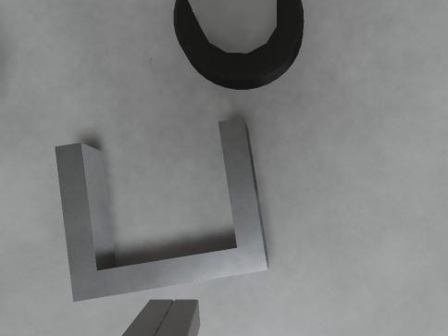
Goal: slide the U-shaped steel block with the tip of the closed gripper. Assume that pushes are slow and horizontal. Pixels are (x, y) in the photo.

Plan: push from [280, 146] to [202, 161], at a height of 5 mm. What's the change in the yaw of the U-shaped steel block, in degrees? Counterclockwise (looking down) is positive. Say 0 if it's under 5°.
15
